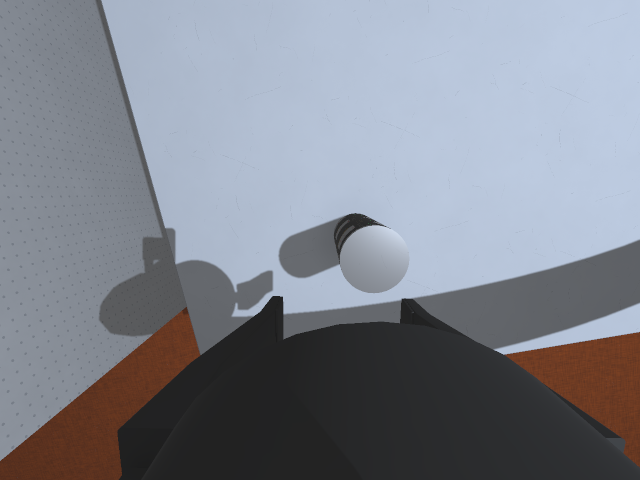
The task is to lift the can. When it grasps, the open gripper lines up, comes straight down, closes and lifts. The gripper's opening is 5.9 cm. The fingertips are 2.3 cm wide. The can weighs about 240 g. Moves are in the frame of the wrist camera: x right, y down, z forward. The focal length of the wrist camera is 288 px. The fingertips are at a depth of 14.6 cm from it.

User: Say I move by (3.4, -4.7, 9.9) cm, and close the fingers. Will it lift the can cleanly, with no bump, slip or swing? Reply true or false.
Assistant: true

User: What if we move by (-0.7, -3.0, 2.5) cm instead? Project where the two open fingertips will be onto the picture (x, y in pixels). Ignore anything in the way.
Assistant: (277, 255) and (376, 257)

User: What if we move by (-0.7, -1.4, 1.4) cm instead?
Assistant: (273, 286) and (380, 288)
